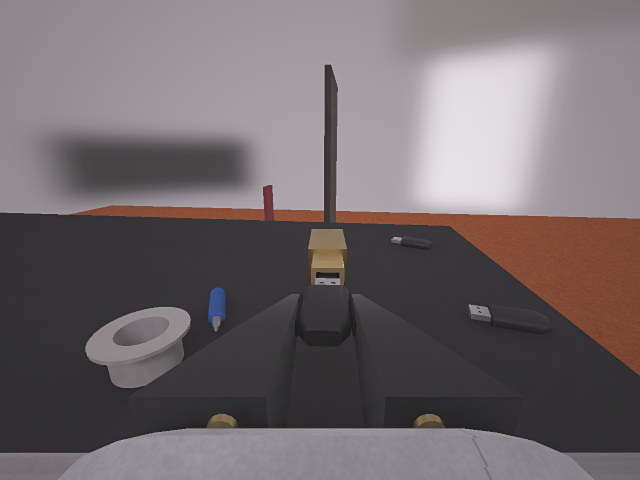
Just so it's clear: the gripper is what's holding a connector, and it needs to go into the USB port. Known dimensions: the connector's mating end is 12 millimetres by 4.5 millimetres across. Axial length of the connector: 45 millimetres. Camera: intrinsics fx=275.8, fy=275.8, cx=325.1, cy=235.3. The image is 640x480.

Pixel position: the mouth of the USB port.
(327, 276)
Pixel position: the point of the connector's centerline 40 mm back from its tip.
(323, 329)
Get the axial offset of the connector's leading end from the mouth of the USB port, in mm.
13.3 mm
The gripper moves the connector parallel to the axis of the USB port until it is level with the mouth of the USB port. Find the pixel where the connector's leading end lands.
(327, 271)
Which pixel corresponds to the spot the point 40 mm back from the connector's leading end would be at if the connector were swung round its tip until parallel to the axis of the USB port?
(328, 334)
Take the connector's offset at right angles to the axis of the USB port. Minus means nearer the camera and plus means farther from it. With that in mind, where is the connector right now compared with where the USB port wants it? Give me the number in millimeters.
-3.2 mm
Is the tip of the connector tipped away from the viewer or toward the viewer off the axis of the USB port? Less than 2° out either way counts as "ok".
away
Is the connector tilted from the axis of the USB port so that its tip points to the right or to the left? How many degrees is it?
right, 2°
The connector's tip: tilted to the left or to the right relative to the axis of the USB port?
right
